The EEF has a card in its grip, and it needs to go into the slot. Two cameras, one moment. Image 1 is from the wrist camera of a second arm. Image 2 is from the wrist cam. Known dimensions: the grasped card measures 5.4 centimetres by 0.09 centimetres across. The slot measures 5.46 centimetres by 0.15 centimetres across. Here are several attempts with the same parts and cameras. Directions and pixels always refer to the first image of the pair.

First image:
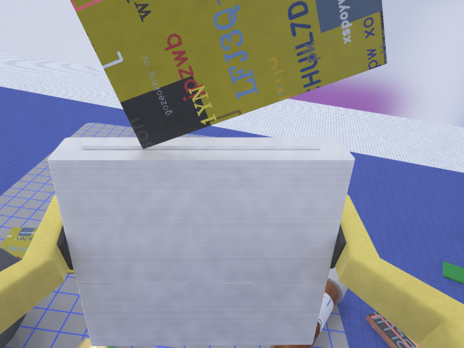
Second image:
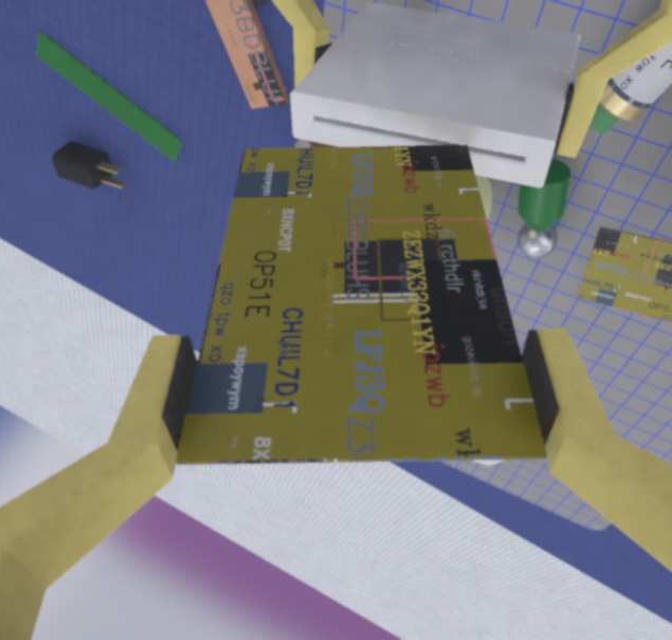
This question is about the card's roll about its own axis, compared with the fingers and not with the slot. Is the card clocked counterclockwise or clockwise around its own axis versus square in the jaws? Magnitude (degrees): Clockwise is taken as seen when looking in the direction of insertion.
0.0 degrees
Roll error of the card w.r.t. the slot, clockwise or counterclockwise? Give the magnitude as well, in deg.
1.9 degrees counterclockwise
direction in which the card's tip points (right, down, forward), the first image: [0.33, 0.80, 0.51]

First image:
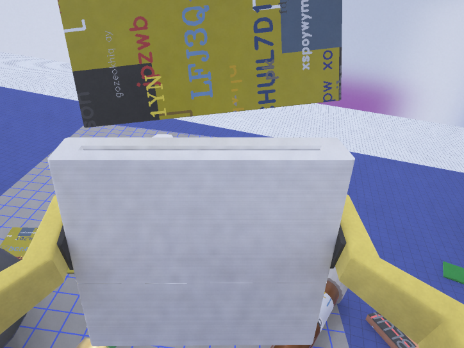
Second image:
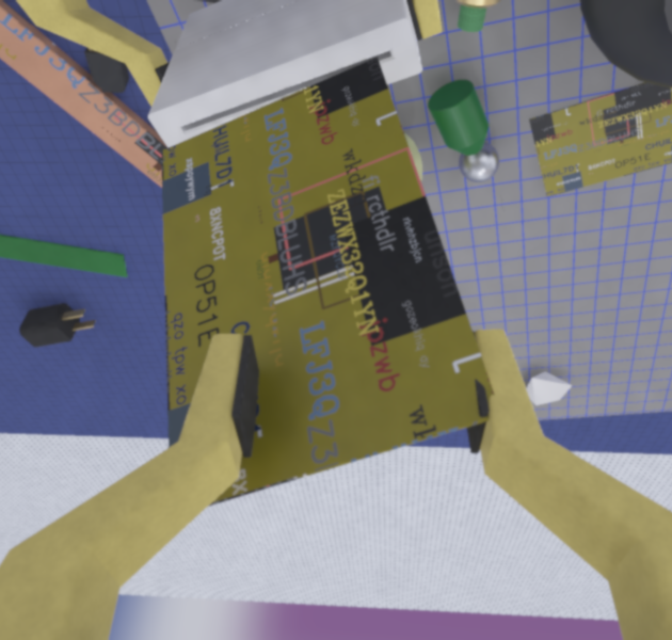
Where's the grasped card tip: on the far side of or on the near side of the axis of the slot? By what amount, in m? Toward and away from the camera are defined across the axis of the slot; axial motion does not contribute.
0.0025 m to the near side
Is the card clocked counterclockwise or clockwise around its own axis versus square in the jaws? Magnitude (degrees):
18.4 degrees counterclockwise
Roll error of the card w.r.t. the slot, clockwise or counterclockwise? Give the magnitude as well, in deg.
0.3 degrees counterclockwise
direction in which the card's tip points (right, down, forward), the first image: [0.10, 0.94, 0.32]

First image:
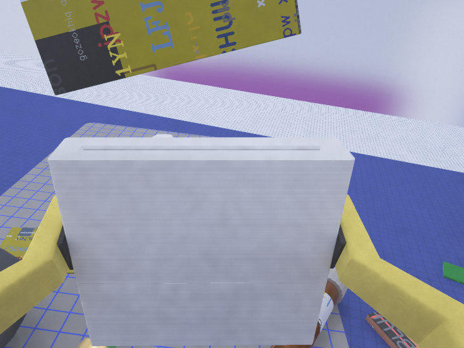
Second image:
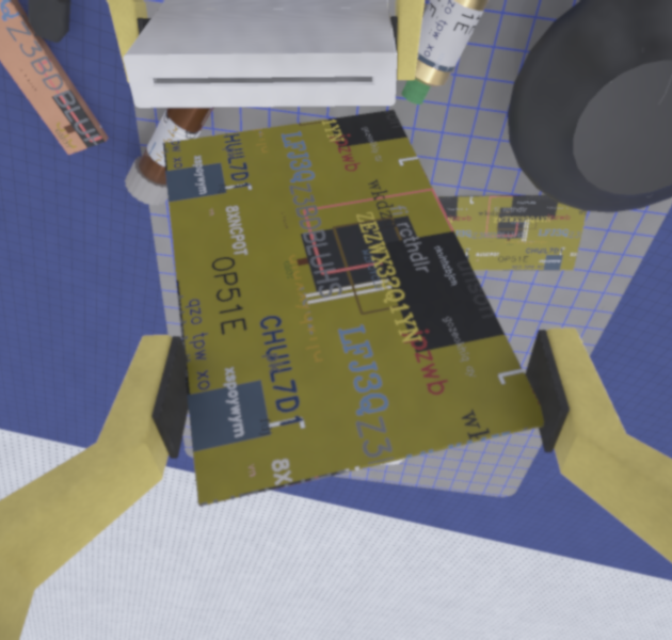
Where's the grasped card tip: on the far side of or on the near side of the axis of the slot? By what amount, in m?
0.0040 m to the far side
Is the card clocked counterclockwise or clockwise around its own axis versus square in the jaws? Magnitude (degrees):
1.2 degrees clockwise
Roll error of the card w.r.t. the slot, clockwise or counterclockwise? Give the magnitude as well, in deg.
0.8 degrees counterclockwise
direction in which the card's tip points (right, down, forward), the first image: [0.23, 0.91, 0.35]

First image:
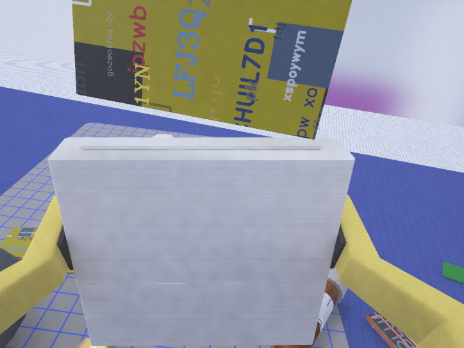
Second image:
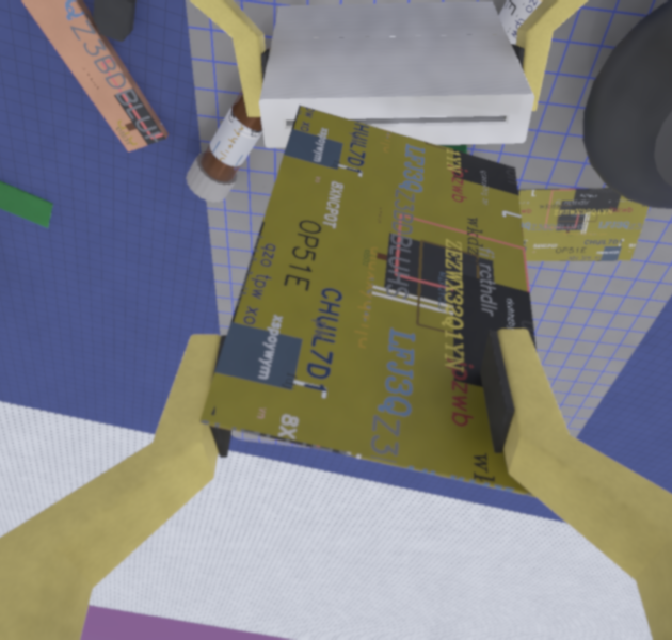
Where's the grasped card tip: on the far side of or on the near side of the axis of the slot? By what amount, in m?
0.0001 m to the far side
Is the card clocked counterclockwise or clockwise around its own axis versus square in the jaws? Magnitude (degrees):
15.4 degrees clockwise
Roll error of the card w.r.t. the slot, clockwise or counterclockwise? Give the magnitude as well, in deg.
15.5 degrees clockwise
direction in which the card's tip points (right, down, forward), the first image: [-0.12, 0.88, 0.47]

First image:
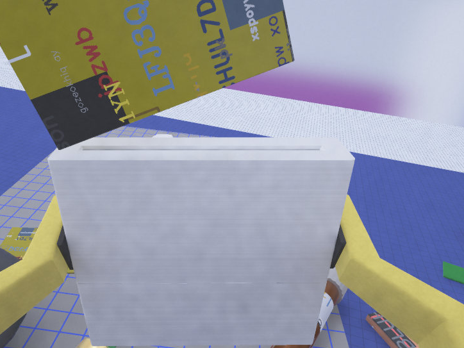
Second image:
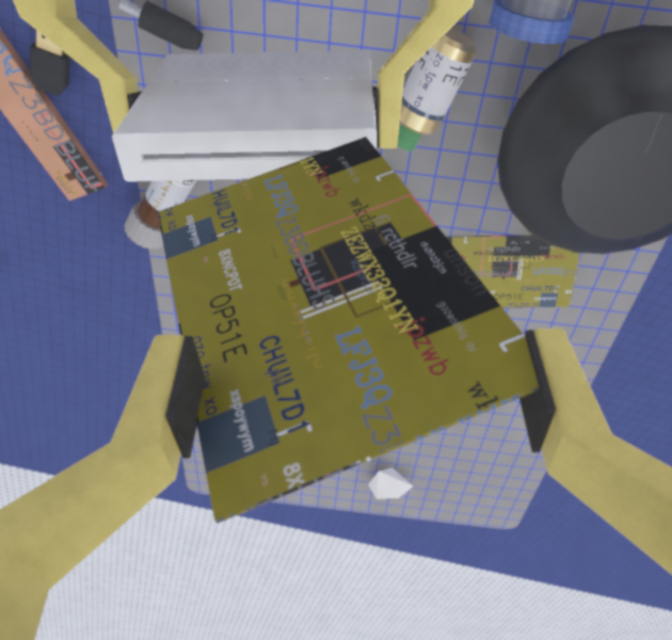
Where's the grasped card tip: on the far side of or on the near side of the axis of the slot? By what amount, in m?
0.0004 m to the far side
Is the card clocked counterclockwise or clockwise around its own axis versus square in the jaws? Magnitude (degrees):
10.8 degrees counterclockwise
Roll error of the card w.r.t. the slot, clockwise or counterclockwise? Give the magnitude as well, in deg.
11.0 degrees counterclockwise
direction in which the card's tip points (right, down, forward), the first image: [0.31, 0.83, 0.47]

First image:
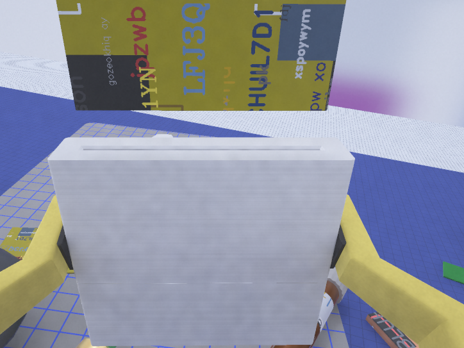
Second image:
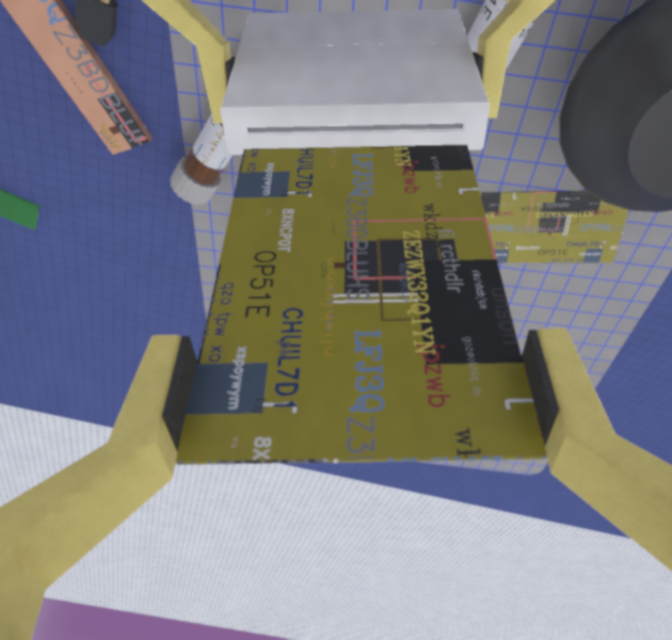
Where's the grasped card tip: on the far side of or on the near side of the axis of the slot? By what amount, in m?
0.0000 m
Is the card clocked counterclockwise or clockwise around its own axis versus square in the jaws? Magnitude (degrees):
0.0 degrees
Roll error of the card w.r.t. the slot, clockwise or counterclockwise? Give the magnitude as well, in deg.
0.0 degrees
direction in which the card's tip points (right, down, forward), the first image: [0.00, 0.86, 0.51]
